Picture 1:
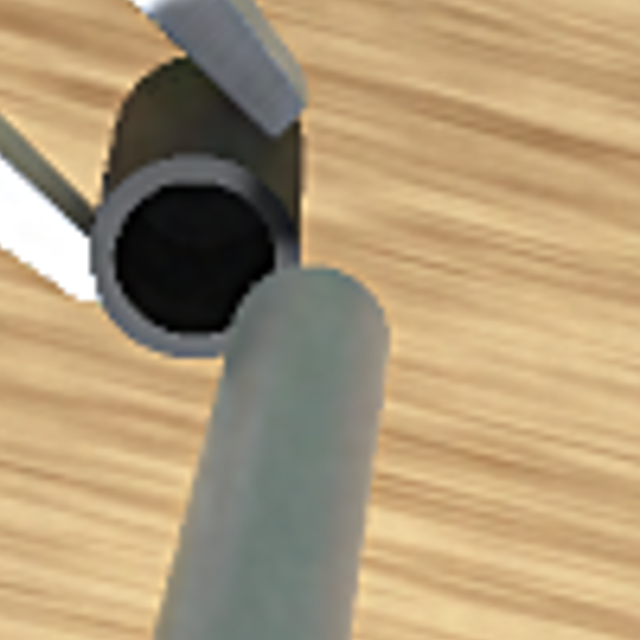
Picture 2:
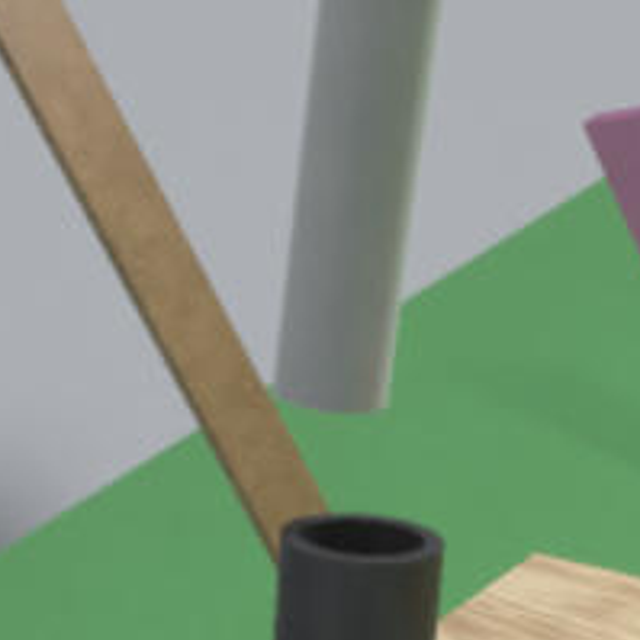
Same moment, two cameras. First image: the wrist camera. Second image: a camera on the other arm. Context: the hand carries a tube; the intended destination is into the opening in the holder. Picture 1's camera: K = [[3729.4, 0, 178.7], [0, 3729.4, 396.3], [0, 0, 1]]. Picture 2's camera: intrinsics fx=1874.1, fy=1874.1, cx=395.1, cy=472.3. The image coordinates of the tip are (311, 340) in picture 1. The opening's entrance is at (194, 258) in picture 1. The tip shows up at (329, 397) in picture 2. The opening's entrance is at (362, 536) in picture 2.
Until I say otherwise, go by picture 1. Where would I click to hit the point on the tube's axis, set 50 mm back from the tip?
(258, 609)
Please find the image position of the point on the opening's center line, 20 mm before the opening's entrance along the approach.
(184, 340)
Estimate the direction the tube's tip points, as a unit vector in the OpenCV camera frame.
[0.10, -0.34, 0.93]
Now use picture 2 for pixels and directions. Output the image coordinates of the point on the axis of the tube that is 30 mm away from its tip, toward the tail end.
(367, 98)
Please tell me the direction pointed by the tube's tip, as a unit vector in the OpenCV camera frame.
[-0.13, 0.95, 0.29]
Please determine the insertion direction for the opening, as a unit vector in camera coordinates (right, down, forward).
[-0.08, 0.96, 0.26]
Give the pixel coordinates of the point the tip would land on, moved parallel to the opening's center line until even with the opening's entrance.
(321, 509)
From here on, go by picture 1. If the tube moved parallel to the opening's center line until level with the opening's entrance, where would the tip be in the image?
(311, 292)
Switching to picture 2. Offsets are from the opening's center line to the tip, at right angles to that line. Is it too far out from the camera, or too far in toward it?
Too far out from the camera, 8.3 mm.
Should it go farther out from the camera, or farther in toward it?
Farther in toward the camera, 8.3 mm.
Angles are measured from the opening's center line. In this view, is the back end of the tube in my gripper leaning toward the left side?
No
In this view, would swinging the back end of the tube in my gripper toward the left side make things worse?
No
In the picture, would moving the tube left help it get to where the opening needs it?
No
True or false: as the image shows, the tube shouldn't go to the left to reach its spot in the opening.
True
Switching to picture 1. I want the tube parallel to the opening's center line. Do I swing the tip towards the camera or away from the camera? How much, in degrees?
away, 1 degree
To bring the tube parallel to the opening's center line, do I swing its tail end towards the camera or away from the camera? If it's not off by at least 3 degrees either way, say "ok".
ok
